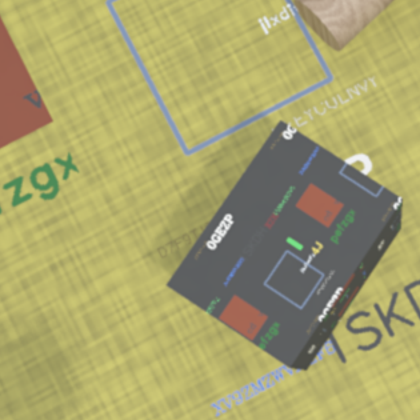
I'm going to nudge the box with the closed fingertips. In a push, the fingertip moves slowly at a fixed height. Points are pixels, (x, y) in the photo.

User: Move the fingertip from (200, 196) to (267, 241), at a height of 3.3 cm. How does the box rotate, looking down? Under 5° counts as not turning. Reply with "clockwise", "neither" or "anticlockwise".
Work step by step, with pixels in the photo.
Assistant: In the photo, it goes mostly right.
The center of mass is at (294, 254). Projected to the push's height, it's at (297, 257).
The push's line passes through the center of mass.
Pushing right, through the center of mass, slides it with almost no turn.
Answer: neither
